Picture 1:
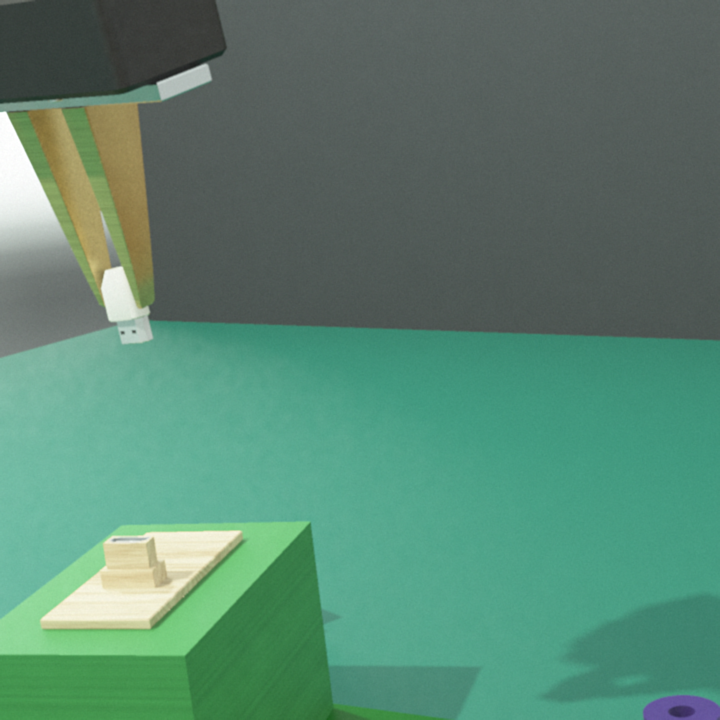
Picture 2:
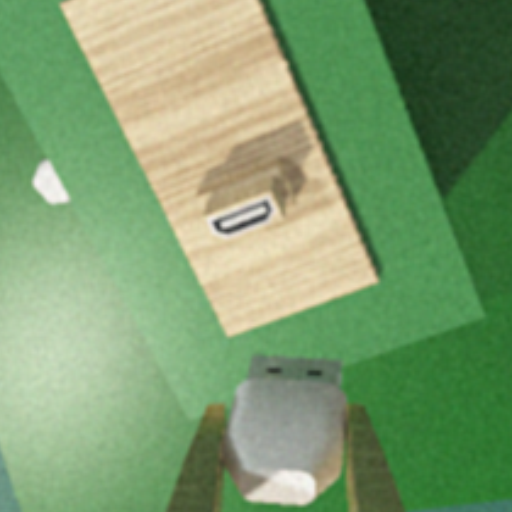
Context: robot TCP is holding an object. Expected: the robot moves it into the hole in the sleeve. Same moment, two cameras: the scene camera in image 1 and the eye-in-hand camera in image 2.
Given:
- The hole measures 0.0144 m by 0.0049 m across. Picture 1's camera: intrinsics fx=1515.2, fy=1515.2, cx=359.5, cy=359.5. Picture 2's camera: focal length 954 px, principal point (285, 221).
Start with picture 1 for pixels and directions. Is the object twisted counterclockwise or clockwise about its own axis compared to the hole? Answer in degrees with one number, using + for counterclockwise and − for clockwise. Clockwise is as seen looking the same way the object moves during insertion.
-23

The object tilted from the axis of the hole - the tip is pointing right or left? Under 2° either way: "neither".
Right

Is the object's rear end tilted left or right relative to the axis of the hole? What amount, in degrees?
5° left

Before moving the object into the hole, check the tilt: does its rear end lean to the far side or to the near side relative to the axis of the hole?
Far side

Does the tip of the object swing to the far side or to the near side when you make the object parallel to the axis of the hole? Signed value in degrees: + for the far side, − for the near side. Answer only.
2

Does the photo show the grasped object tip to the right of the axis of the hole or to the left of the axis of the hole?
Right

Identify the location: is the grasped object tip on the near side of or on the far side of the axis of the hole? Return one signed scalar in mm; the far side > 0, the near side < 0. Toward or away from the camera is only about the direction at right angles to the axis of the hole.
-6.0

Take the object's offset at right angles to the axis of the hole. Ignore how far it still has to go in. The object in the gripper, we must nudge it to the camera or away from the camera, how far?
Away from the camera, 6.0 mm.
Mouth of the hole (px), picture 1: (128, 539)
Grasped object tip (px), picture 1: (135, 342)
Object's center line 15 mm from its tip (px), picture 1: (125, 301)
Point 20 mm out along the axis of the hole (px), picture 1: (121, 488)
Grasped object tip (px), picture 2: (297, 368)
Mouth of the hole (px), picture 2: (243, 219)
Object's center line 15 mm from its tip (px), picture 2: (286, 427)
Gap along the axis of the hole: 74.9 mm
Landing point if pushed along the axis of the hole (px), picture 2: (299, 195)
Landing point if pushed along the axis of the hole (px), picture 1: (164, 538)

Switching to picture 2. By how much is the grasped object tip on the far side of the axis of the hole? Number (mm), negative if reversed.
-6.9

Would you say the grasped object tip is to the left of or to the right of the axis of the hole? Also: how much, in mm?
12.5 mm right

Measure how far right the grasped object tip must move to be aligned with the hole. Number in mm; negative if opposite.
-12.5
